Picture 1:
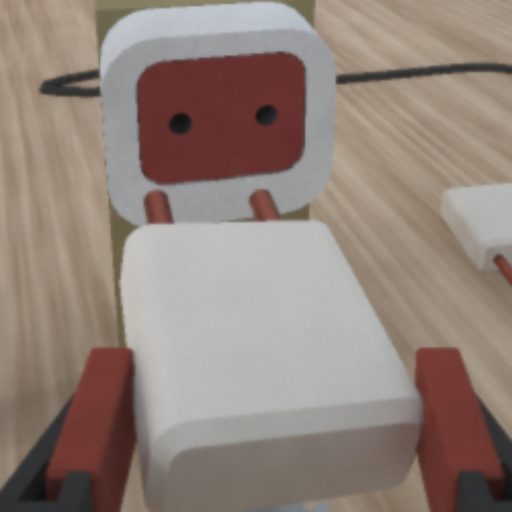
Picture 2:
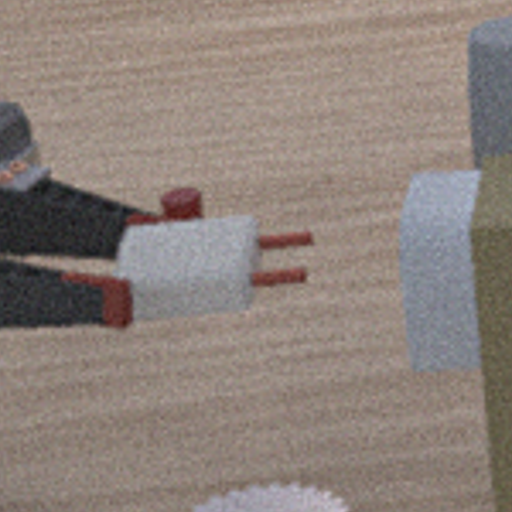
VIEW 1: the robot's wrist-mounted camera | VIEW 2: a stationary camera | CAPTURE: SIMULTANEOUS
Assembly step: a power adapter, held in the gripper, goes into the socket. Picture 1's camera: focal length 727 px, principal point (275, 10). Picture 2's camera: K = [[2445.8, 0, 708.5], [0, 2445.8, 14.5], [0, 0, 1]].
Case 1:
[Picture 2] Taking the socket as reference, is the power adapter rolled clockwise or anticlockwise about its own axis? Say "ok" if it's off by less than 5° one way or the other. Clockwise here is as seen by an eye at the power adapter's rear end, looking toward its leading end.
Clockwise

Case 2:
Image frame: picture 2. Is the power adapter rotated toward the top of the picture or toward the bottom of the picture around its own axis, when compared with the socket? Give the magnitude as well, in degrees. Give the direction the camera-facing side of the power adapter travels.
Down, 9°

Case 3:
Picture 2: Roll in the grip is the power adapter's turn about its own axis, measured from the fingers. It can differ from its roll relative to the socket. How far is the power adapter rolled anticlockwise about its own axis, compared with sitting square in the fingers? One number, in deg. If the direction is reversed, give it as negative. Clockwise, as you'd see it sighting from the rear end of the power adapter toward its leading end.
-10

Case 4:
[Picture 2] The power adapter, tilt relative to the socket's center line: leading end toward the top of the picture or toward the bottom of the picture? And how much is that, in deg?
Up, 3°

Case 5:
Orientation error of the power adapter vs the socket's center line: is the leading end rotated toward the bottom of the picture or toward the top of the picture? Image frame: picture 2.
Up

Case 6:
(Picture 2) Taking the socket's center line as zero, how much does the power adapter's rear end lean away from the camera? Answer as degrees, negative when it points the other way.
-1

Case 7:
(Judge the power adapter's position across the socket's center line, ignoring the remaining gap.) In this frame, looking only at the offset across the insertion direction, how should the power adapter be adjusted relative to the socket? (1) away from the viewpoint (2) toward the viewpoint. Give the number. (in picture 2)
2

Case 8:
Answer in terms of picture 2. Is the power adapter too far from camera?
Yes
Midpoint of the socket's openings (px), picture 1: (224, 119)
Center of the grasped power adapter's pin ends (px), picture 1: (208, 198)
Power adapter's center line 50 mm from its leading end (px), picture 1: (288, 445)
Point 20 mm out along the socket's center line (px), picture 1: (241, 165)
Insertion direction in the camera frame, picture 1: [-0.23, -0.31, 0.92]
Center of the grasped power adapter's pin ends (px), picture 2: (309, 256)
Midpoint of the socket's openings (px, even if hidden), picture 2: (413, 262)
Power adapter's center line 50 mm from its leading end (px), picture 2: (131, 274)
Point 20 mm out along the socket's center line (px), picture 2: (341, 266)
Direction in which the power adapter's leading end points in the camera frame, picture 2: [0.99, -0.10, 0.01]
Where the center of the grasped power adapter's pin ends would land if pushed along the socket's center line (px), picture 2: (416, 250)
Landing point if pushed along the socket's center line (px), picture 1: (188, 122)
